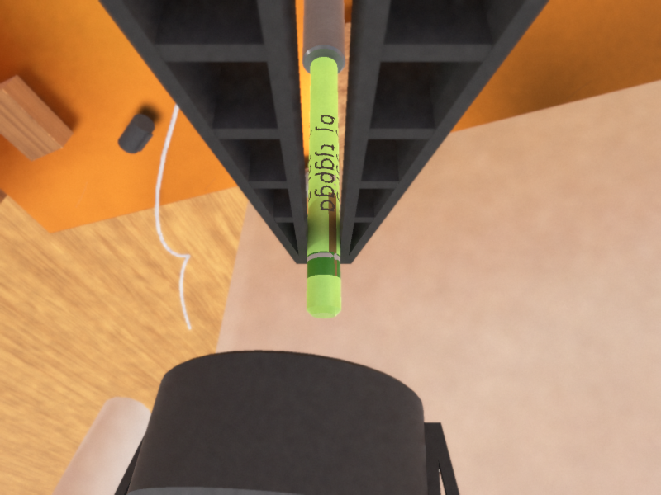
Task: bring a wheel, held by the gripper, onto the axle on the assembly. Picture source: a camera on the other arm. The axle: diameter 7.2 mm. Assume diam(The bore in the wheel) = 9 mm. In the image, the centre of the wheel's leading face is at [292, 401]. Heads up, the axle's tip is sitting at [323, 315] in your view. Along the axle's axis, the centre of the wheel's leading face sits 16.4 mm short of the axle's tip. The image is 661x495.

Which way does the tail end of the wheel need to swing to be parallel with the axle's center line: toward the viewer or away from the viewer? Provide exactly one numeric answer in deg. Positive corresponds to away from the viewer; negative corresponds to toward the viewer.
14

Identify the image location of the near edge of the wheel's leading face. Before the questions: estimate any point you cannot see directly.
[292, 349]

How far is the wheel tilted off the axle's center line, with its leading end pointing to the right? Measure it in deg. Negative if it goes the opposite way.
5

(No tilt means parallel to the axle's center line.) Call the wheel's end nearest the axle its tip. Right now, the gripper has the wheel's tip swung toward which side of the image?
Right

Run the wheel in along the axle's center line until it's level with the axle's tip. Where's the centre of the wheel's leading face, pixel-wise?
[294, 320]

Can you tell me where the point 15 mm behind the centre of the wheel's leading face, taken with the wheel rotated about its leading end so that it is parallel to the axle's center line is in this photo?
[290, 486]

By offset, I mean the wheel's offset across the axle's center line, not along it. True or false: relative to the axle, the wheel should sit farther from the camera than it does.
False

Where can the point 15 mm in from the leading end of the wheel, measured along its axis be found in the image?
[283, 485]

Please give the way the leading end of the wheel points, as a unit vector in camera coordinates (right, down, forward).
[0.07, -0.79, 0.61]

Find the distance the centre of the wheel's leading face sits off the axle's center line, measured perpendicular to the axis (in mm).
8 mm
